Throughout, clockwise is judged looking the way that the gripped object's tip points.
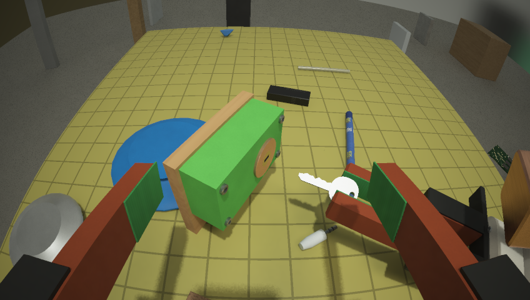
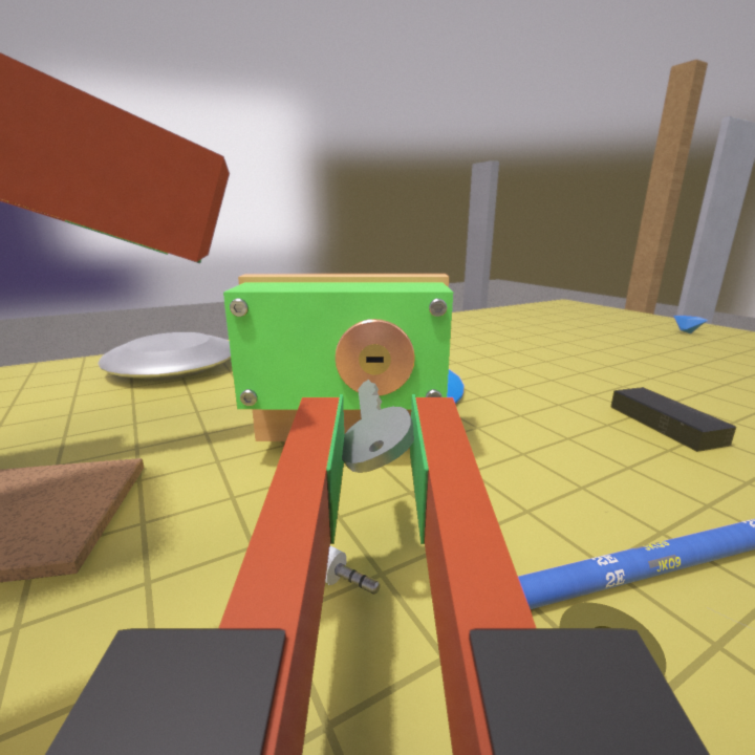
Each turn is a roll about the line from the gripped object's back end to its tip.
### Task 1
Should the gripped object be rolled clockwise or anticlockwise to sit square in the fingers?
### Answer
Clockwise

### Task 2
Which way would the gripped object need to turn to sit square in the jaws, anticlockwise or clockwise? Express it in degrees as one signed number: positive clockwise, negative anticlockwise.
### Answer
+27
